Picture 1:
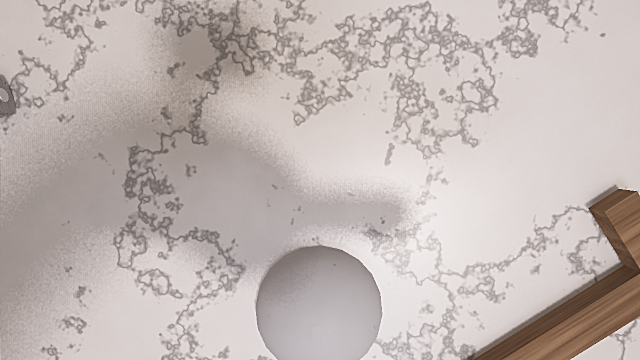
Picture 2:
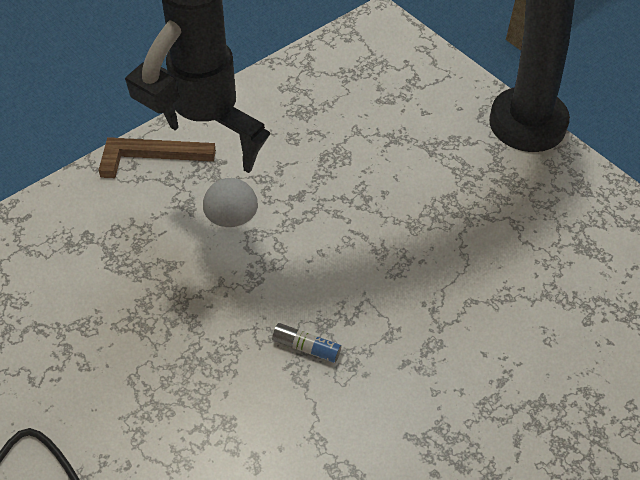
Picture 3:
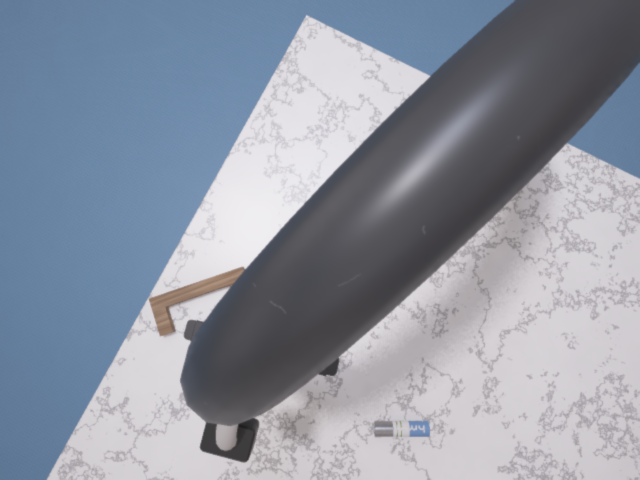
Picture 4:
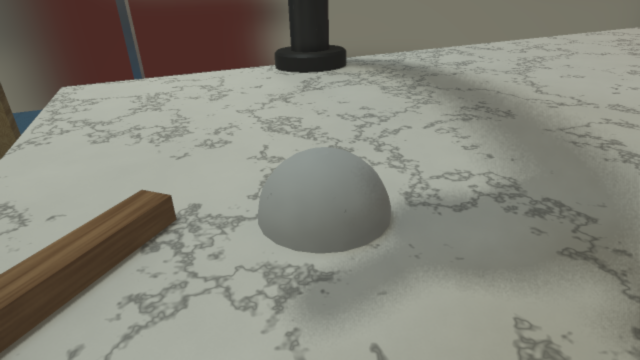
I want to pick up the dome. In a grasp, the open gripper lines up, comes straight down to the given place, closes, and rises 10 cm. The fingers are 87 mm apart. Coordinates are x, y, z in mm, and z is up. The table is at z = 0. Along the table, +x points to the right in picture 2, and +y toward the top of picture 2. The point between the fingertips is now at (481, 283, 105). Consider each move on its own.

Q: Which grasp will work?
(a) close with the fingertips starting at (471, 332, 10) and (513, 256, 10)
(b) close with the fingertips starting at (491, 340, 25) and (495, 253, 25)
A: (a)
